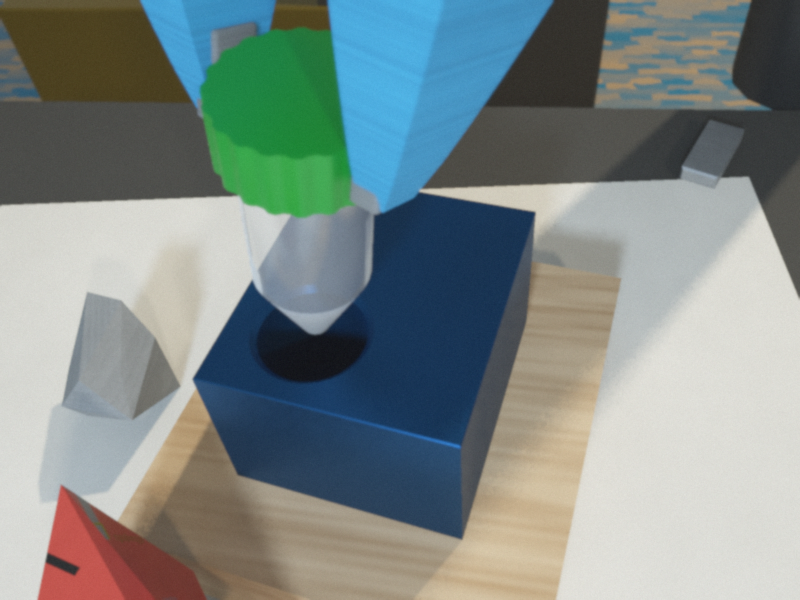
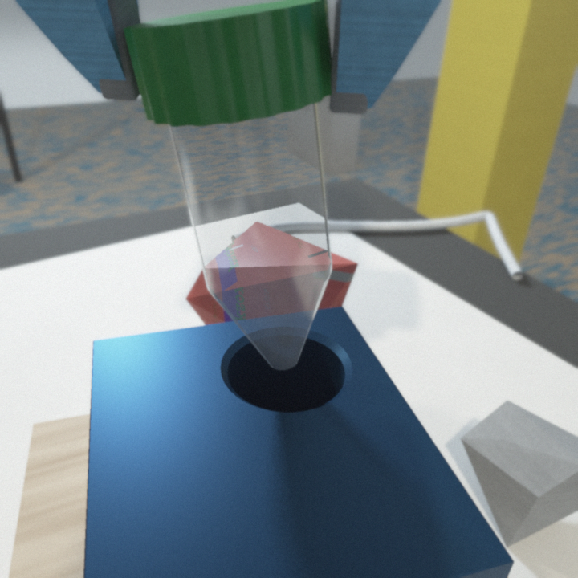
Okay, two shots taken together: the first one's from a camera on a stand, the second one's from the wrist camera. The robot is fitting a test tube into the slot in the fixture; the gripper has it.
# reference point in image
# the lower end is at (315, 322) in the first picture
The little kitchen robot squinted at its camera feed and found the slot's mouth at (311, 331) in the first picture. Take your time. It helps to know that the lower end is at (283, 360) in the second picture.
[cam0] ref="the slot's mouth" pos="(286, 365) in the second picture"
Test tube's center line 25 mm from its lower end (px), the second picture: (269, 273)
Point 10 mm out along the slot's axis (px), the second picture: (287, 333)
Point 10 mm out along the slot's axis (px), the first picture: (305, 306)

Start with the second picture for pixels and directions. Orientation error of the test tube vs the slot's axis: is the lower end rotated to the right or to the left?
Right

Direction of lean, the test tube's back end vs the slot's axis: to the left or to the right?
Left
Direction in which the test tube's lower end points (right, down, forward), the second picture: [0.13, 0.85, 0.51]

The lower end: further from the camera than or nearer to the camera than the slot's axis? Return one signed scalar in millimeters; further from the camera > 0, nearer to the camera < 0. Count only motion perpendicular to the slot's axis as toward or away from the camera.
-1.5
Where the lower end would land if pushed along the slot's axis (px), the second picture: (283, 368)

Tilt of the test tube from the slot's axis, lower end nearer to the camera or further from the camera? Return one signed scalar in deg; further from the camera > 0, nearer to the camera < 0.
-1

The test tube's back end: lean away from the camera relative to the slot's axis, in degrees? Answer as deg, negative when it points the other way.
1
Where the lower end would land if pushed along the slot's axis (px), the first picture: (317, 328)
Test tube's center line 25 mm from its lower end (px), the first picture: (311, 265)
